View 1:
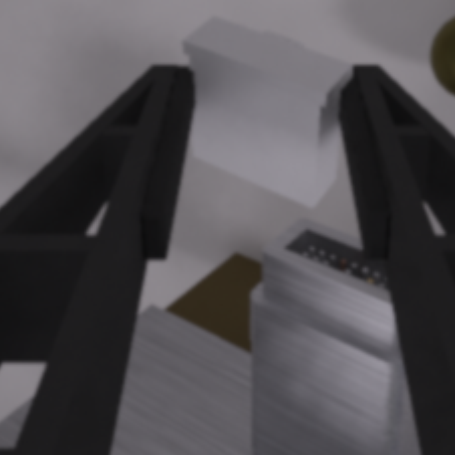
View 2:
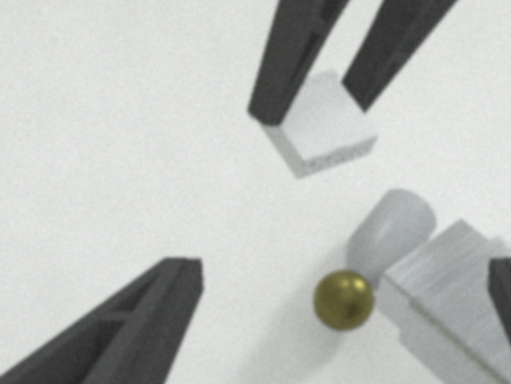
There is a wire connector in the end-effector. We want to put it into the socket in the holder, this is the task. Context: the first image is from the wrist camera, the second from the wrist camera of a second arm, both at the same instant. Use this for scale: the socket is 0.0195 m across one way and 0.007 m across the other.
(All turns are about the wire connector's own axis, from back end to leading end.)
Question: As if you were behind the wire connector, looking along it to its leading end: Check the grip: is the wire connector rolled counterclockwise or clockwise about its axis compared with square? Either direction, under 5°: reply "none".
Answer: Clockwise
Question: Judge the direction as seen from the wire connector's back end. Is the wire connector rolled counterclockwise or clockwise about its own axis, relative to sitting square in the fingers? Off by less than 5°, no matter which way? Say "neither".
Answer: Clockwise
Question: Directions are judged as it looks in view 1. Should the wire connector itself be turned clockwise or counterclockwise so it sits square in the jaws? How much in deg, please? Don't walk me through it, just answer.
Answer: 31° counterclockwise
